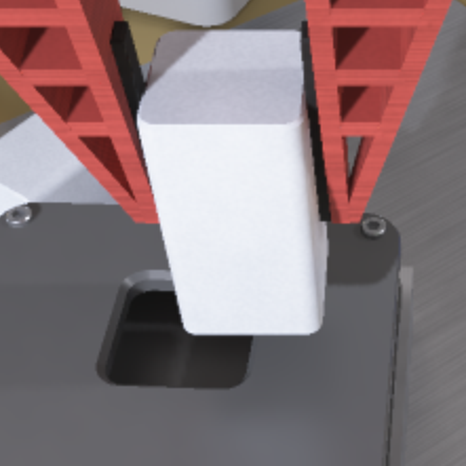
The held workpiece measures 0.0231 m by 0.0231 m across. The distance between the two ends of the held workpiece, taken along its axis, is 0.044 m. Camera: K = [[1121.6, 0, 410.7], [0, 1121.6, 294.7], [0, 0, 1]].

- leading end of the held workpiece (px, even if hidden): [258, 285]
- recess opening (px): [183, 326]
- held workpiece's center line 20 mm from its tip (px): [245, 199]
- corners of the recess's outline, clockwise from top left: [130, 274], [262, 278], [242, 384], [98, 379]
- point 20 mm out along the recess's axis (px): [165, 248]
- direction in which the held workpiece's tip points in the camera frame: [0.00, 0.67, 0.74]
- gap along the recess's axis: 11.6 mm
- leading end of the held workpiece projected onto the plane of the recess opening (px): [264, 329]
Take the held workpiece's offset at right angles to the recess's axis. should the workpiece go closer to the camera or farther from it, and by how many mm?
farther from the camera, 4.2 mm
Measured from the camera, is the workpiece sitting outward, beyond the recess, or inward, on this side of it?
Inward
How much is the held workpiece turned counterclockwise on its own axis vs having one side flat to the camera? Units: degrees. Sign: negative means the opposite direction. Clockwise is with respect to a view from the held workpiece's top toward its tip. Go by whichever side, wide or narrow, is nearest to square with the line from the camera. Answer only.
-11
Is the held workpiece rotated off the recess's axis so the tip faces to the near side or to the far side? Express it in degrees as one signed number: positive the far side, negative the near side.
0
